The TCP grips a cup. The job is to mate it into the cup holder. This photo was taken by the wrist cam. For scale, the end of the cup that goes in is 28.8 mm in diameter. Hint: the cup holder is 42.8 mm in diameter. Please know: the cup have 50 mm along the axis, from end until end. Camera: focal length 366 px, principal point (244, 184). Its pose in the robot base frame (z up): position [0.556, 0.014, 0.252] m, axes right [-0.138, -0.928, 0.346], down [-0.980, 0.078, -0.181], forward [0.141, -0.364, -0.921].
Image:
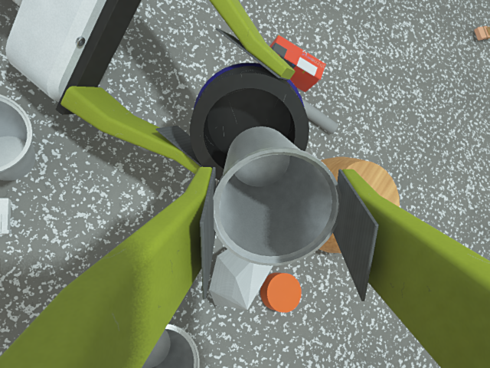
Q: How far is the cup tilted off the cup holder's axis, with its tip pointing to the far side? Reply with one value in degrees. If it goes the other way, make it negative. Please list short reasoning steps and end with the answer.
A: Tip at (259, 158)
50 mm back along its center line: (276, 210)
If it were straight, that would be at (264, 215)
The difference has a component of 3.4 px to the near side
At about 2.71 px/mm, that's 3.4 / 2.71 = 1.3 mm
Its back end leans asin(1.3 / 50) = 1° that way, so its tip points to the far side
Final answer: 1
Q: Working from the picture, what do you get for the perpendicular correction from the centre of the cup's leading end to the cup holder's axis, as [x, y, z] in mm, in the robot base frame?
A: [6.5, 4.9, 2.4]
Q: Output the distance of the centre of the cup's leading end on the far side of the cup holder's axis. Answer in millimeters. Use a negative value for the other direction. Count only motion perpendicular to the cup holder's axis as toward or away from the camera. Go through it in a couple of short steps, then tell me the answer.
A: Tip at (259, 158), cup holder at (249, 134)
Gap along the axis ≈ 11.9 mm
Pushed straight in, it lands at (258, 149)
Its miss has a component of 15.0 px to the far side
Scale that way ≈ 2.03 px/mm
Offset = 15.0 / 2.03 = 7.4 mm
Final answer: 7.4
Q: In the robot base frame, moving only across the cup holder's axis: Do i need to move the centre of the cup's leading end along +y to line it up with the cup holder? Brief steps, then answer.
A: Move right ≈ -4.1 mm, along [-0.08, -0.92, 0.39]
Move to the far side ≈ -7.4 mm, along [-0.83, -0.15, -0.53]
y: -4.1 × -0.92 + -7.4 × -0.15 = 4.9 mm
Final answer: yes
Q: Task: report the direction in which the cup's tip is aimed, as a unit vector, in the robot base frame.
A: [0.53, -0.30, -0.79]
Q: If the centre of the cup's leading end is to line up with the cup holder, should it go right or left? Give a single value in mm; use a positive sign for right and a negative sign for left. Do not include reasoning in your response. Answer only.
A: -4.1
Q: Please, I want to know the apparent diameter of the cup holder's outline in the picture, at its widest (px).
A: 92 px
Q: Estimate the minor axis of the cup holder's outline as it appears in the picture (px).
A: 88 px
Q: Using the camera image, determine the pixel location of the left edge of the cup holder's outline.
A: (203, 137)
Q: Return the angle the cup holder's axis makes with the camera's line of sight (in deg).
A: 18°
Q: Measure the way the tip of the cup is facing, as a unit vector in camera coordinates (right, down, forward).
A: [-0.07, -0.40, 0.91]
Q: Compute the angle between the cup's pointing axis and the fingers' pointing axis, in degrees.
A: 4°
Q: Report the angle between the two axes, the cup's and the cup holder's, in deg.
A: 5°
